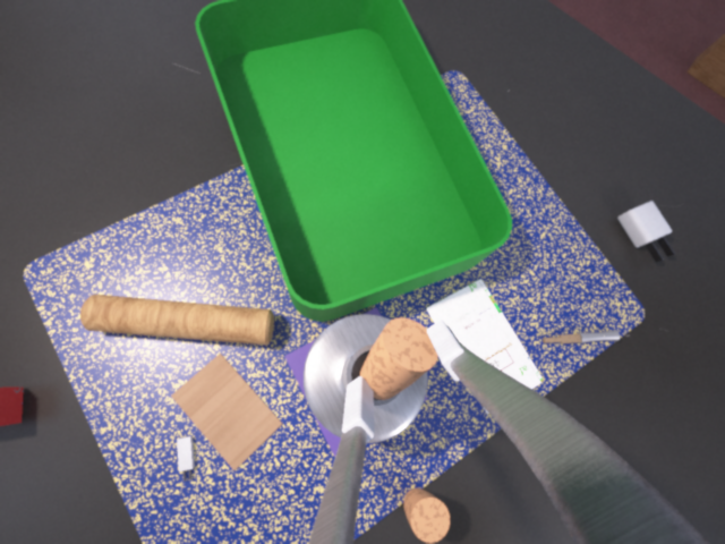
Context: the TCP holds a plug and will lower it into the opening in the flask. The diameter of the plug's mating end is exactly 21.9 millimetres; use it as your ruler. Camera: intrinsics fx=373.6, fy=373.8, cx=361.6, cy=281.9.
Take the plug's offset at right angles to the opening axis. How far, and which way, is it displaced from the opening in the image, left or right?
0.9 mm right

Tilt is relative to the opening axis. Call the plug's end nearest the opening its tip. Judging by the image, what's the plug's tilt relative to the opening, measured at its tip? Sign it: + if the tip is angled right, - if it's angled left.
-15°

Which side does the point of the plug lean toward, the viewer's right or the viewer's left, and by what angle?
The viewer's left, 15°

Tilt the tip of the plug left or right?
Right

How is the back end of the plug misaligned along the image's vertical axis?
Tilted up

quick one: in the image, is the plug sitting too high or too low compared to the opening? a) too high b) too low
b

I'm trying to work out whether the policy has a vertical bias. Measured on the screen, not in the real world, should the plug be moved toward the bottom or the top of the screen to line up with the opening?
Top

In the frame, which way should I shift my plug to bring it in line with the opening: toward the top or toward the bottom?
top
